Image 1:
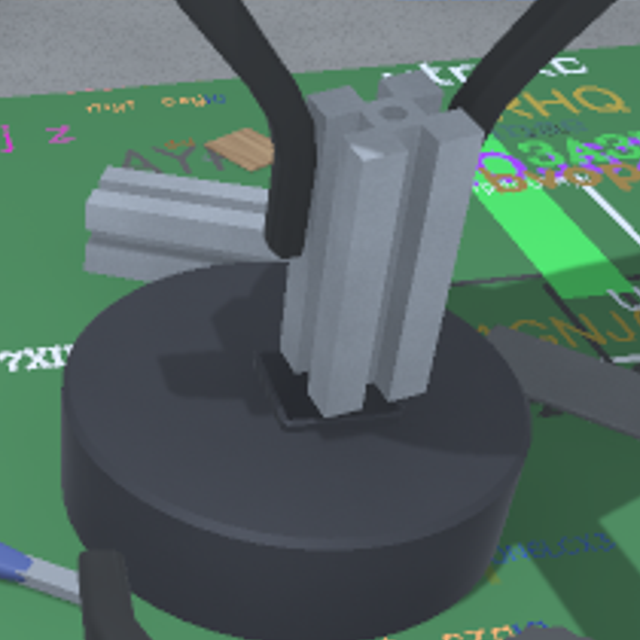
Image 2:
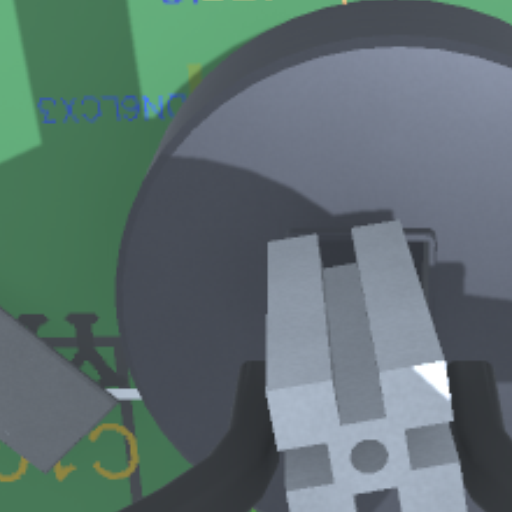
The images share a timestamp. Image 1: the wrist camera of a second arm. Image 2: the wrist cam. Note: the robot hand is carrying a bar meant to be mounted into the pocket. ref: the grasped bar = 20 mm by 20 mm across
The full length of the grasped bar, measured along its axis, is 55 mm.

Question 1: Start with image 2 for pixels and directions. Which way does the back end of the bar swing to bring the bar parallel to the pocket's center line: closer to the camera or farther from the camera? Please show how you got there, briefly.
Tip at [344, 292]
50 mm back along its center line: [366, 436]
If it were straight, that would be at [337, 472]
The difference has a component of 35.1 px closer to the camera
At about 7.31 px/mm, that's 35.1 / 7.31 = 4.8 mm
Its back end leans asin(4.8 / 50) = 6° that way, so its tip points farther from the camera
Answer: Farther
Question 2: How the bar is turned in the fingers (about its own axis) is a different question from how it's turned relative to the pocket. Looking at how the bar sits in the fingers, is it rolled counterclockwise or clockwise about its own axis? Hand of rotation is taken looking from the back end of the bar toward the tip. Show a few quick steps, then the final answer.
Across its tip, its midline runs from [279, 303] to [409, 281]
Square in the fingers, that would run from [278, 294] to [409, 291]
So it's rolled about 9° counterclockwise
Answer: Counterclockwise
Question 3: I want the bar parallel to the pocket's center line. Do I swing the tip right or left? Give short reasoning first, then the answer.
Tip at [344, 292]
50 mm back along its center line: [366, 436]
If it were straight, that would be at [337, 472]
The difference has a component of 27.5 px right
At about 8.55 px/mm, that's 27.5 / 8.55 = 3.2 mm
Its back end leans asin(3.2 / 50) = 4° that way, so its tip points left
Answer: Right
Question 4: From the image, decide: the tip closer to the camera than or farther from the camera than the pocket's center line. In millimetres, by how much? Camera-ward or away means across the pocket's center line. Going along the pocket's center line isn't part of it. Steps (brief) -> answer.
Image 2: tip at [344, 292], pocket at [360, 302]
Image 1: tip at [350, 370], pocket at [327, 380]
Let g be the gap along the axis, d the offset away from image 2's camera, and s the offset to the right in image 2
s ≈ -2.5 mm
In image 2 it looks -1.5 mm out along the axis: 0.43 g + 0.9 d + 0.01 s = -1.5
In image 1 it looks 2.6 mm out along the axis: 0.8 g + 0.55 d - 0.22 s = 2.6
Solving: g = 5.5 mm, d = -4.3 mm
Answer: 4.3 mm closer
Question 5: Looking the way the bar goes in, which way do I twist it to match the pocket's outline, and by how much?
Clockwise, 9°
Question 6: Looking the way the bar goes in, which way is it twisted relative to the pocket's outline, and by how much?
Counterclockwise, 9°
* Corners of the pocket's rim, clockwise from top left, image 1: [258, 353], [363, 344], [399, 410], [288, 420]
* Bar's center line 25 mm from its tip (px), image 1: [368, 265]
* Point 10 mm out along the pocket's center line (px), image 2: [360, 331]
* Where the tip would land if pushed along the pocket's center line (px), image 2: [345, 277]
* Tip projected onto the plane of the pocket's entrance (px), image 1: [346, 393]
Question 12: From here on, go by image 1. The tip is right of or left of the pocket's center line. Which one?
Right
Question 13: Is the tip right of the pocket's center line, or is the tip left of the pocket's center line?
Right
